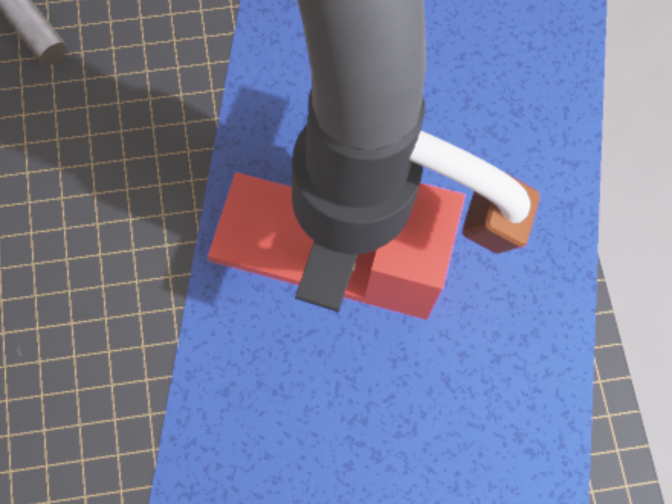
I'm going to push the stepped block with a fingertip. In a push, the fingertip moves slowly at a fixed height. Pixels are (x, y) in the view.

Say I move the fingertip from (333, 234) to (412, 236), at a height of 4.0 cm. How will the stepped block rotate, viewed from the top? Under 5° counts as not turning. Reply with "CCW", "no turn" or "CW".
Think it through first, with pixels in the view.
In the view, it goes mostly right.
The center of mass is at (381, 246). Projected to the push's height, it's at (383, 238).
The push's line passes through the center of mass.
Pushing right, through the center of mass, slides it with almost no turn.
Answer: no turn
